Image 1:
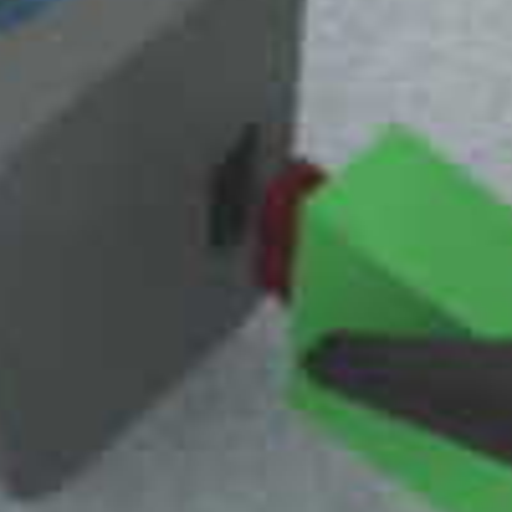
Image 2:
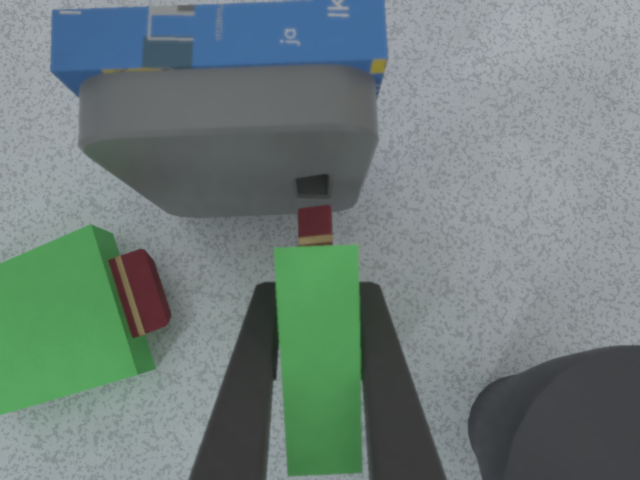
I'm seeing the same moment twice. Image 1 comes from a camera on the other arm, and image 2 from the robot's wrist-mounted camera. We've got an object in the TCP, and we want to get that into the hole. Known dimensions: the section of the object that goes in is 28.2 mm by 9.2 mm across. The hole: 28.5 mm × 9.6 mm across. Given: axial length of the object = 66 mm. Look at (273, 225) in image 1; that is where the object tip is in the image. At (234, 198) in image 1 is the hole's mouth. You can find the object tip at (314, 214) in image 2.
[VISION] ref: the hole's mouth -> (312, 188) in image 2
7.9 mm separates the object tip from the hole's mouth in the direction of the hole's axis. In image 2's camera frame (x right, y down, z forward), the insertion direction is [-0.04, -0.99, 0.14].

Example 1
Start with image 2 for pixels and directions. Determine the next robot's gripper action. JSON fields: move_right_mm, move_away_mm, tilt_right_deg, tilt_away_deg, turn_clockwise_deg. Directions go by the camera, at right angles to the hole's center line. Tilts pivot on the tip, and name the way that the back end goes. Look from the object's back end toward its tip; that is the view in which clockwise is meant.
{"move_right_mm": -0.1, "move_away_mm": 0.1, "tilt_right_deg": 0, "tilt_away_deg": 0, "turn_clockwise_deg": 0}
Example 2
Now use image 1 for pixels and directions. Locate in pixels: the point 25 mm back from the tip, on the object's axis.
(401, 318)
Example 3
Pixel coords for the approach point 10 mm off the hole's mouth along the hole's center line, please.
(283, 234)
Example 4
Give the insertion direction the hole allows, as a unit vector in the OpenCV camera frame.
[-0.72, -0.58, 0.39]
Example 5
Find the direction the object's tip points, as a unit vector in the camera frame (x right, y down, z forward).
[-0.72, -0.58, 0.39]
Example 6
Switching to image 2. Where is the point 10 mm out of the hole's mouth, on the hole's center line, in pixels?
(314, 221)
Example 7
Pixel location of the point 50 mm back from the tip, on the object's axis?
(321, 392)
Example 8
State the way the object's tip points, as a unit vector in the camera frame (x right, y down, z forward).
[-0.04, -0.99, 0.14]
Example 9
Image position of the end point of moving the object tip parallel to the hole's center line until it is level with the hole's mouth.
(313, 188)
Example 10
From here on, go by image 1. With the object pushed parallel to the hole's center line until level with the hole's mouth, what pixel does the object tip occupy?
(235, 197)
